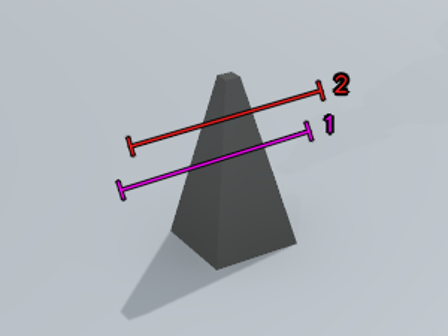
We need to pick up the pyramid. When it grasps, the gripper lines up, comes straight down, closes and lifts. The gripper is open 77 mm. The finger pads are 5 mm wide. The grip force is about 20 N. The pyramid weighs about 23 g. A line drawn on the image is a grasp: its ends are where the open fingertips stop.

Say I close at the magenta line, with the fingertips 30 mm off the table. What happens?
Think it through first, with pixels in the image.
Open fingertips: [120, 190] and [308, 131]
Way in: clear.
The fingers overlap it by 31 mm from their tips.
Width at the pads: 18 mm
Once gripped, the pads press on it about 15° from head-on.
Weight: about 23 g
Center of mass: [231, 191], 3 mm horizontally from the middle of where it's gripped
The pads can hold that.
Answer: It's held firmly, and lifts cleanly.
